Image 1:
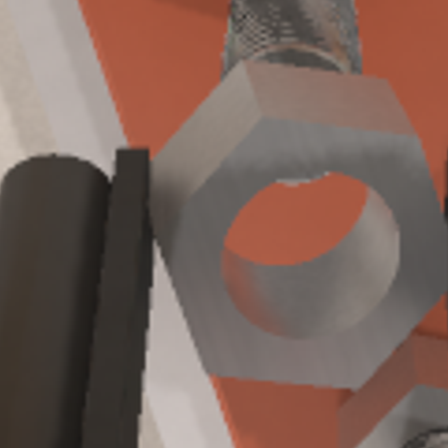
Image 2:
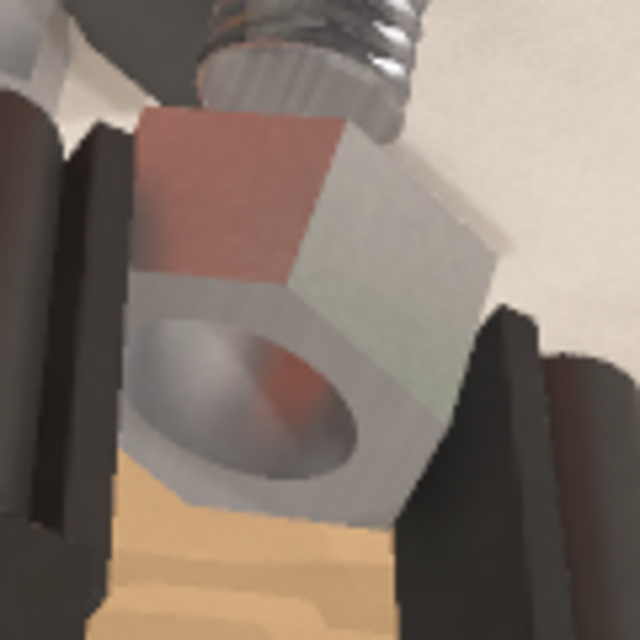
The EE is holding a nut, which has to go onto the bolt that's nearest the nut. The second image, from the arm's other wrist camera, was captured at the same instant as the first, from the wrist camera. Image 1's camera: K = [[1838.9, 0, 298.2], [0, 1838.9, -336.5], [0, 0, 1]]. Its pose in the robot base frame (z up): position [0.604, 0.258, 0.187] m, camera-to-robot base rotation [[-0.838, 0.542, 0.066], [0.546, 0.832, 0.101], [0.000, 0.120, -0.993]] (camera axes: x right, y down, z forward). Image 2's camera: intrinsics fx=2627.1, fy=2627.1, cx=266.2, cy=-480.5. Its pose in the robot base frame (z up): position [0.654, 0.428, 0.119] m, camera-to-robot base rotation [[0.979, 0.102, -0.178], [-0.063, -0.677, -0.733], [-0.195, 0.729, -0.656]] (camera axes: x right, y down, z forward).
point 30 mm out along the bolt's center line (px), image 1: [289, 290]
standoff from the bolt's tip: 8.2 mm
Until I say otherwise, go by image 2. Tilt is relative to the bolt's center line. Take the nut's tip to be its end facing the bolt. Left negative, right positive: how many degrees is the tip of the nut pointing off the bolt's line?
8°
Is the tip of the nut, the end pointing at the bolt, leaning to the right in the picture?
Yes
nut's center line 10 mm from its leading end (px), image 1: [311, 254]
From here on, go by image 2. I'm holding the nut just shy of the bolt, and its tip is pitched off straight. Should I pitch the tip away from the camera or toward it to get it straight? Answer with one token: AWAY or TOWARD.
TOWARD
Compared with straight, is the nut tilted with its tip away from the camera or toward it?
It's tilted with its tip away from the camera.
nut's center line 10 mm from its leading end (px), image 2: [235, 397]
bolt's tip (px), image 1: [291, 115]
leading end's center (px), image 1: [286, 187]
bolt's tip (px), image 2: [298, 108]
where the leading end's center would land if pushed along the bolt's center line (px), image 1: [287, 145]
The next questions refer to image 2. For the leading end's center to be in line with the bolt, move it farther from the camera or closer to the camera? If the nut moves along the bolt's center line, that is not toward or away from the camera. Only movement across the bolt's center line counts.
farther
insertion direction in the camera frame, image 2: [0.20, -0.73, 0.66]
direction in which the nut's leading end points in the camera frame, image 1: [-0.18, -0.19, 0.97]
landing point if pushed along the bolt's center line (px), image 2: [325, 95]
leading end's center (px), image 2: [296, 233]
